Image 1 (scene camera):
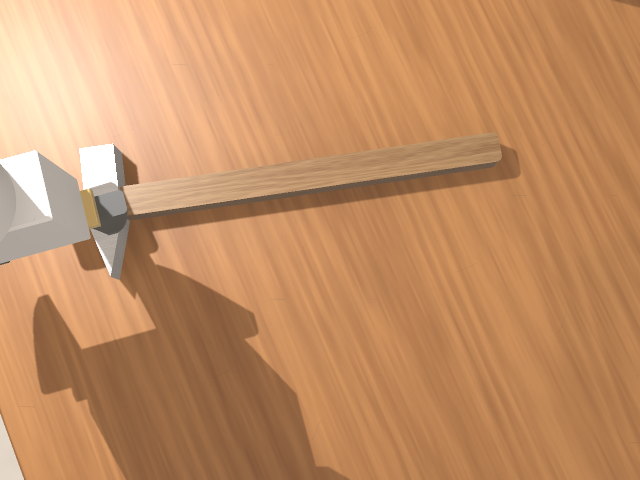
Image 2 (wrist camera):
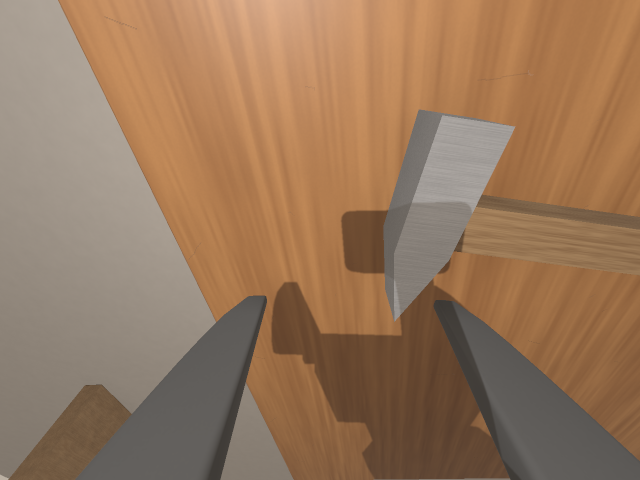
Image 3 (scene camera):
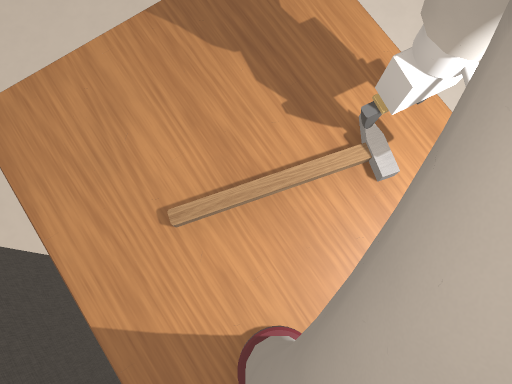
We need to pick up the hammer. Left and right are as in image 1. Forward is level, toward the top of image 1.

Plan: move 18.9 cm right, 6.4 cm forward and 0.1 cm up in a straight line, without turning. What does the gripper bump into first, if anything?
Nothing
